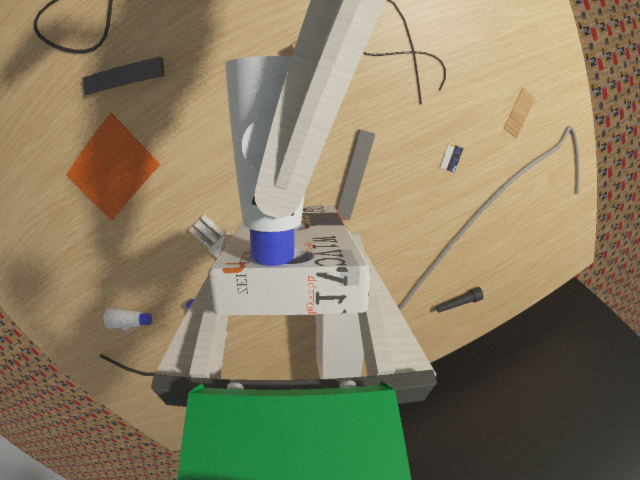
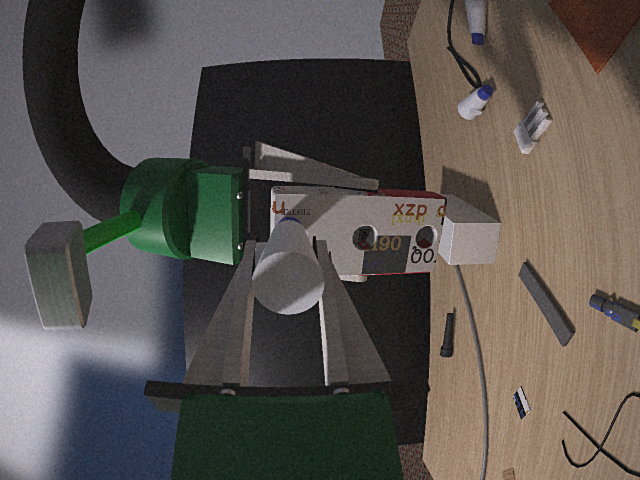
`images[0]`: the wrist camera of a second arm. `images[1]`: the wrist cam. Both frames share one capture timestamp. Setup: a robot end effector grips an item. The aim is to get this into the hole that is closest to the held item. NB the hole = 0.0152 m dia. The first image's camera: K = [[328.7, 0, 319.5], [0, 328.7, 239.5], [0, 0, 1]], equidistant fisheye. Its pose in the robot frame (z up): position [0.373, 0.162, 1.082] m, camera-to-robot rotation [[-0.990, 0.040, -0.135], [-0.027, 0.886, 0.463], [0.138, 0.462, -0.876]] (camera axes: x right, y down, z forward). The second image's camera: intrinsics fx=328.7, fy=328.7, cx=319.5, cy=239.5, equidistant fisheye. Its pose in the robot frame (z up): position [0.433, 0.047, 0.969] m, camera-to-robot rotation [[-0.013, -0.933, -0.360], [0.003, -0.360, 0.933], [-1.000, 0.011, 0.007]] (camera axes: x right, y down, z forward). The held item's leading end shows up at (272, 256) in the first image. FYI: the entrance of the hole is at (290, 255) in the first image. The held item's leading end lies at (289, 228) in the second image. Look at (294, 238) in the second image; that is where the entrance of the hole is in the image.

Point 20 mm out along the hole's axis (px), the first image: (289, 198)
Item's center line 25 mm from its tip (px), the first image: (271, 182)
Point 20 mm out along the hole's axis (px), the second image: (299, 252)
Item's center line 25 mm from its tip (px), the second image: (288, 246)
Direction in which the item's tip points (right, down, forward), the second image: [-0.08, -0.38, 0.92]
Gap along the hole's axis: 1.0 mm
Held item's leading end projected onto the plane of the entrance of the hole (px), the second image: (289, 228)
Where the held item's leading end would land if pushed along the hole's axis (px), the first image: (272, 259)
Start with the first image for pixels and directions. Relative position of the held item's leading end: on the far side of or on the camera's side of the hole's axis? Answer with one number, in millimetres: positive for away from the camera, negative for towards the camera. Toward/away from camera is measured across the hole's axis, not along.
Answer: -2.6
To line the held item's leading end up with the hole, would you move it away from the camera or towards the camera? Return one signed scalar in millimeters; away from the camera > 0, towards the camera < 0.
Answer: 2.6
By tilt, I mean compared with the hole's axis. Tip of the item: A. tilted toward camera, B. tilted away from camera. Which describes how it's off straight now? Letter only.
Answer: B
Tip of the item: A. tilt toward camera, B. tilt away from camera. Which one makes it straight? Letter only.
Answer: A
